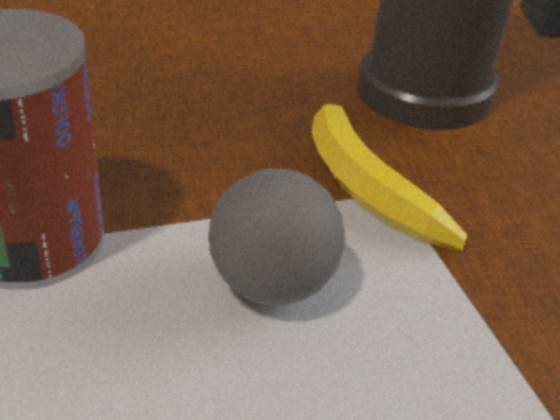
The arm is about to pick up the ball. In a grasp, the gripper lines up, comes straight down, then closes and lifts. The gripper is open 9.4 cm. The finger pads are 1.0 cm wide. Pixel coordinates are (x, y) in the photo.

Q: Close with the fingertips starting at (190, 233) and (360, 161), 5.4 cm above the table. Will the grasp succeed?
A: No.
